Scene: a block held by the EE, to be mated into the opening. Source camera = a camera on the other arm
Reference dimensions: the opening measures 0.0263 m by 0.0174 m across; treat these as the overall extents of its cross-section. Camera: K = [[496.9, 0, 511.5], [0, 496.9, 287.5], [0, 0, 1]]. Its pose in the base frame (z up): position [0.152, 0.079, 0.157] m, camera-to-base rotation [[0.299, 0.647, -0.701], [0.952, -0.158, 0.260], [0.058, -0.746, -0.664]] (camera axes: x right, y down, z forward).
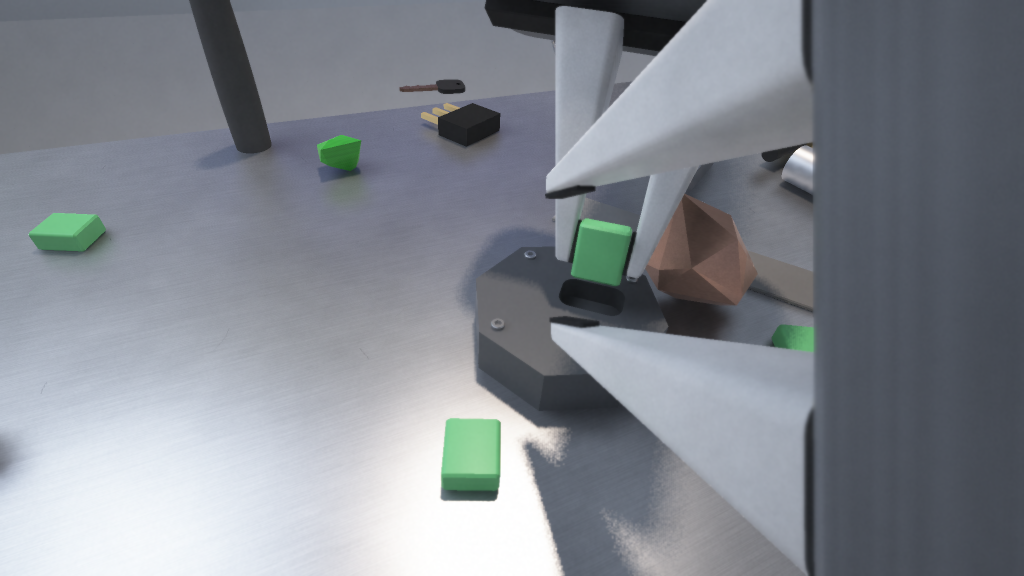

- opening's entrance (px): (591, 296)
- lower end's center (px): (595, 277)
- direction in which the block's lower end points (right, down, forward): [-0.12, 0.90, 0.42]
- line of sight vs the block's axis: 68°
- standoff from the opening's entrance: 12.5 mm
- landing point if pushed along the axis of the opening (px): (590, 301)
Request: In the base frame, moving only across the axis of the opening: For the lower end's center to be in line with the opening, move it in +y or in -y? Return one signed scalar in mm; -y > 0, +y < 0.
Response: -1.7
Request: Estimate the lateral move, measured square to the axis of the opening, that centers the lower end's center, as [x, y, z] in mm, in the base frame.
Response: [-2.4, 1.7, 0.0]
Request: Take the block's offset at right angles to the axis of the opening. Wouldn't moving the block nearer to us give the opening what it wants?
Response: No
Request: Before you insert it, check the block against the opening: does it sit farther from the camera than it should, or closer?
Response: Closer
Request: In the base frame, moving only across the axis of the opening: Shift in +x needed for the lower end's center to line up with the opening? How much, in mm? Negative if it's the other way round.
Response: -2.4
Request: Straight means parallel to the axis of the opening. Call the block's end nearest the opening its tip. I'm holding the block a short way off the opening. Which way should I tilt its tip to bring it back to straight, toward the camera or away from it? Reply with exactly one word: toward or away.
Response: away
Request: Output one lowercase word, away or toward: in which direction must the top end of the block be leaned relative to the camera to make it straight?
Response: toward
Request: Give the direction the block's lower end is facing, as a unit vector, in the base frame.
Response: [0.25, -0.15, -0.96]
